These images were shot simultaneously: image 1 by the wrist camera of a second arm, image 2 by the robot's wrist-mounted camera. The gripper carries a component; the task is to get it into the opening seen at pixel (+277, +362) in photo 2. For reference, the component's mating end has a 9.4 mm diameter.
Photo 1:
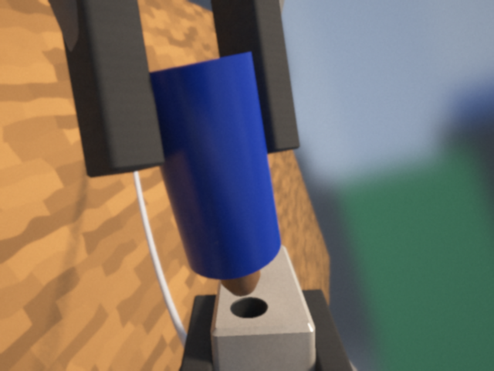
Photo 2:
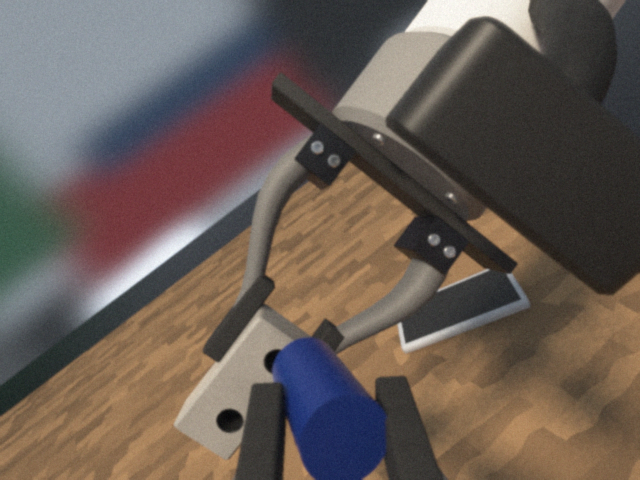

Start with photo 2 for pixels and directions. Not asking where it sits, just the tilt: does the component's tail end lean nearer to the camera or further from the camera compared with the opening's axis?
Nearer
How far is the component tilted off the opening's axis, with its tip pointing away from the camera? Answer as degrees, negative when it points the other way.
7
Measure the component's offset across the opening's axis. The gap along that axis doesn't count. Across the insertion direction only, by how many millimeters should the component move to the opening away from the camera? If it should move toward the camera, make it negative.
+9 mm
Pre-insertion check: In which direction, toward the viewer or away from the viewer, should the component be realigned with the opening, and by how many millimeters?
Away from the viewer, 9 mm
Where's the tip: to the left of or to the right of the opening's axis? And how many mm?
7 mm right
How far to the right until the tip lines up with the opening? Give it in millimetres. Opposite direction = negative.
-7
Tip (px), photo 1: (242, 286)
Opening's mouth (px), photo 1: (249, 307)
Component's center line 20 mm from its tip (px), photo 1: (225, 211)
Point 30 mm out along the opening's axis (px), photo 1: (243, 201)
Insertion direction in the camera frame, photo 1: [0.05, 0.98, 0.17]
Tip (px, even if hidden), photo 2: (297, 356)
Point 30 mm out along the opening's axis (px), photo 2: (269, 412)
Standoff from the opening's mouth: 12 mm
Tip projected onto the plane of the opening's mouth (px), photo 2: (298, 340)
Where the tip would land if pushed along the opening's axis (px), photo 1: (245, 334)
